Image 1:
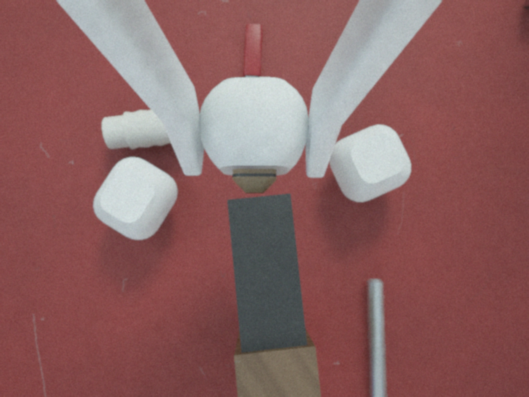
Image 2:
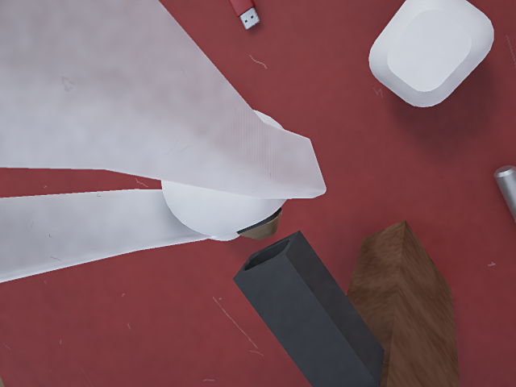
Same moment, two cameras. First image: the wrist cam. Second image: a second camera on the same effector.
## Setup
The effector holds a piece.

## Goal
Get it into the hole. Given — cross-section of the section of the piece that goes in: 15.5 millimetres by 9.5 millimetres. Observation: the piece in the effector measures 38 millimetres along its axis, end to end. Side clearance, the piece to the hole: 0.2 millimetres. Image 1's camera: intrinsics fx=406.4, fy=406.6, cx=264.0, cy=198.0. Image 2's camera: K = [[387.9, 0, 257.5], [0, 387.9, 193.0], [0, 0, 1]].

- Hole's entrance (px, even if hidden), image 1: x=258, y=198
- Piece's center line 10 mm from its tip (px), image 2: x=251, y=208
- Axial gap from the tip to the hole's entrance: 3.0 mm
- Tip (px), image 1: x=254, y=192
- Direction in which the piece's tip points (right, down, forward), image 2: [0.50, 0.85, 0.16]
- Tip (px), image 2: x=267, y=234
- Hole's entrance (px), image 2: x=266, y=254
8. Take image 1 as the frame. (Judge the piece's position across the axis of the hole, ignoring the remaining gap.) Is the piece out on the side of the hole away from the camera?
Yes
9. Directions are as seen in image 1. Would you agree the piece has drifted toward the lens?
No
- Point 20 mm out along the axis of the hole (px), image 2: x=226, y=200
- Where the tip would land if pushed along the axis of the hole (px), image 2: x=272, y=242
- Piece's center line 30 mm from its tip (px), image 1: x=254, y=110
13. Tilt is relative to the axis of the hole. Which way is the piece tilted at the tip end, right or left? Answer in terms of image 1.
Left
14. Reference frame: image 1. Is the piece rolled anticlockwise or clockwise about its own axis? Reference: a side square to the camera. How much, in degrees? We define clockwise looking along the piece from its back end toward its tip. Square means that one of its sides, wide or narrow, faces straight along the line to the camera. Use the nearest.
Clockwise, 2 degrees
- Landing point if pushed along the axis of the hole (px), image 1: x=255, y=201
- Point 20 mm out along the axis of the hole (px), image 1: x=252, y=140
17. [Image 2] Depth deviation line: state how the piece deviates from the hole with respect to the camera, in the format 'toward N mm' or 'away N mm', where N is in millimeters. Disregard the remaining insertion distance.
away 7.4 mm
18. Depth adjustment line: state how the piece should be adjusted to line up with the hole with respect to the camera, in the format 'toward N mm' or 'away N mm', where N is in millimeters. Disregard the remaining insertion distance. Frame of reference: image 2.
toward 7.4 mm
